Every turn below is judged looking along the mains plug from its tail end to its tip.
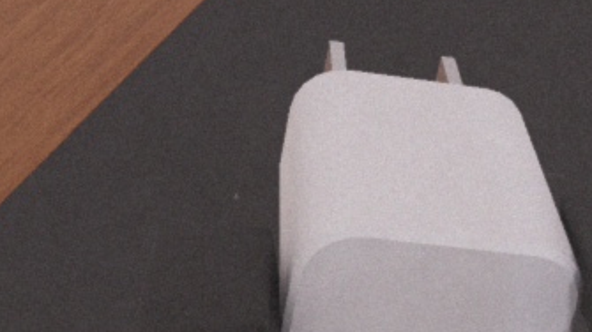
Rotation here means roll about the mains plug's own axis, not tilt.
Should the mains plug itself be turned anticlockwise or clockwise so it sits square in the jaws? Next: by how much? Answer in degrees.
Anticlockwise, 16°
